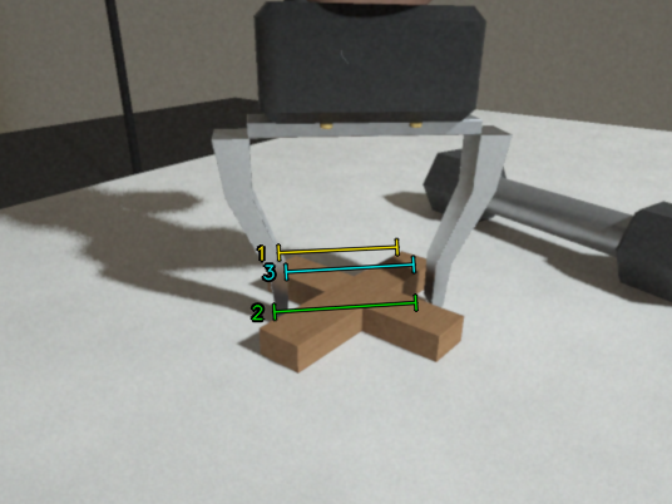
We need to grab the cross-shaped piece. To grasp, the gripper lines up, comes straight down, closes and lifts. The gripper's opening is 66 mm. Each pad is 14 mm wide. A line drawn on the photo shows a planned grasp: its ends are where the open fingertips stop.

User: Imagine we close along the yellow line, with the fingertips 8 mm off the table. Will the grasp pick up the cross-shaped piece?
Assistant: No.
